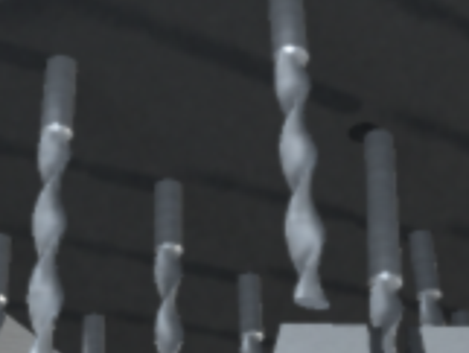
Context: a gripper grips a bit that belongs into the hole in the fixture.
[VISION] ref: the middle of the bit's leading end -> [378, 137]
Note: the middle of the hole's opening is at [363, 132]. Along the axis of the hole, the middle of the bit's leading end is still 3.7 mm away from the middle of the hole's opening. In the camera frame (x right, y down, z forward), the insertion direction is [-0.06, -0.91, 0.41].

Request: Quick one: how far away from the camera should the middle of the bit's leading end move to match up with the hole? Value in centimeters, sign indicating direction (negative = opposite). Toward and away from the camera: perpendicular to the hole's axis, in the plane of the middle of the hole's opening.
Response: 0.3

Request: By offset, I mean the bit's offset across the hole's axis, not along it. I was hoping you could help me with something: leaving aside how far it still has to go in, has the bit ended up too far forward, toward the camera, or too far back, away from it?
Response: forward

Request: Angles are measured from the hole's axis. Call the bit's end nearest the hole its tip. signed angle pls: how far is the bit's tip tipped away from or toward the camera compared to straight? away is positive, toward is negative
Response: +8.6°

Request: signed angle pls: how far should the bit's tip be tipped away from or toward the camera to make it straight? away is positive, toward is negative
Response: -8.6°

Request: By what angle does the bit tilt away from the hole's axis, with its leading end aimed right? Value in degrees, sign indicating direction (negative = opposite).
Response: 3.5

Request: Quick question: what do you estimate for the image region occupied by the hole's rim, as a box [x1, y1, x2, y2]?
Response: [347, 122, 379, 142]

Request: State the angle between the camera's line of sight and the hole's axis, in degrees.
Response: 52.4

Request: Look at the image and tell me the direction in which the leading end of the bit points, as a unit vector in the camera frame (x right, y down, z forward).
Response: [0.02, -0.84, 0.54]

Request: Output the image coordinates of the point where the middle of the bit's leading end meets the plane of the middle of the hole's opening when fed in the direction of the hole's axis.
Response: [375, 115]
